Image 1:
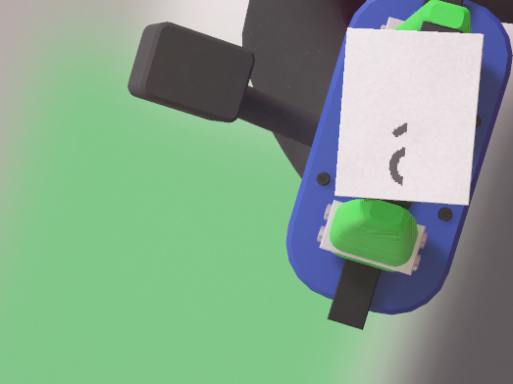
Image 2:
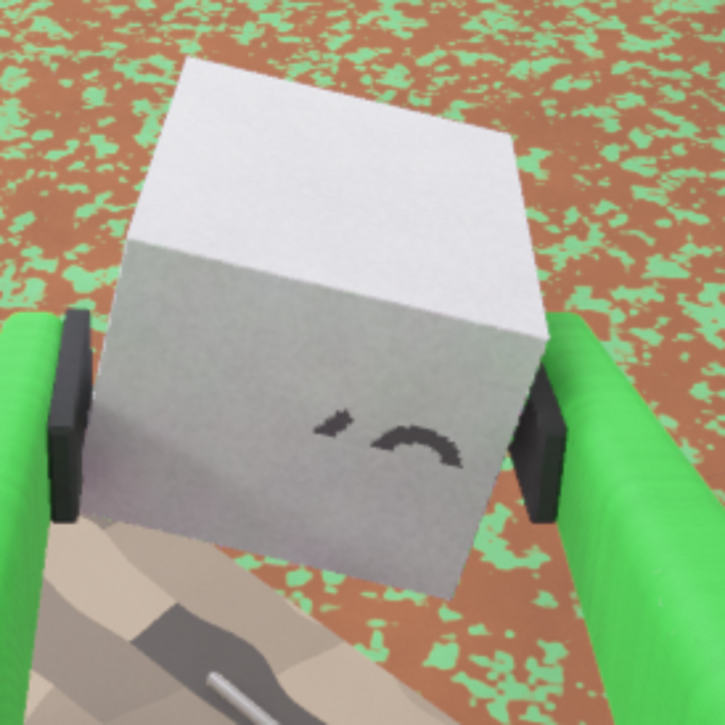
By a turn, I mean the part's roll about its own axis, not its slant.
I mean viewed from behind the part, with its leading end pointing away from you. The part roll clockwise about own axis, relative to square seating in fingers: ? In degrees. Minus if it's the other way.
12
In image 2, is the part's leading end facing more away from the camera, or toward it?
away
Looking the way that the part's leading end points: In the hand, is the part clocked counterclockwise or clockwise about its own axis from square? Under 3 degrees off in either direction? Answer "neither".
clockwise
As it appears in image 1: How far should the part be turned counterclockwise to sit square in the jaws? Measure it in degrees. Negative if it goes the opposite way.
-12
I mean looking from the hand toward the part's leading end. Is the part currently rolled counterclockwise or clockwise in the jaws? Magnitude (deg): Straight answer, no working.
clockwise, 12 degrees
